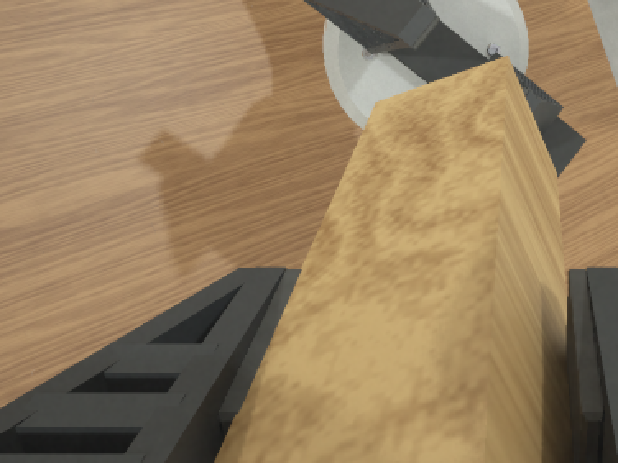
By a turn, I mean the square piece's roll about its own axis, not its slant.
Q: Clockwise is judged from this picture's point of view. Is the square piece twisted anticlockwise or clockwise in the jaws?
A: Anticlockwise
